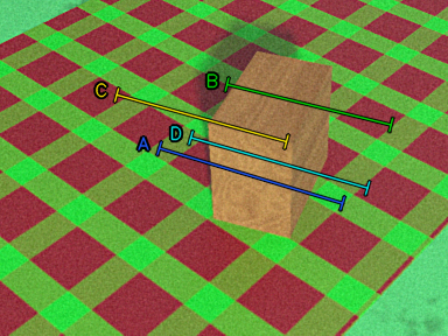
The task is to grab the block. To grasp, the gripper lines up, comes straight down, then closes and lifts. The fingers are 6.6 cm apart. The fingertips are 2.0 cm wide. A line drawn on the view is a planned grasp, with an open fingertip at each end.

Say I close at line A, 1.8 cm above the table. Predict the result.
It's held firmly, and lifts cleanly.
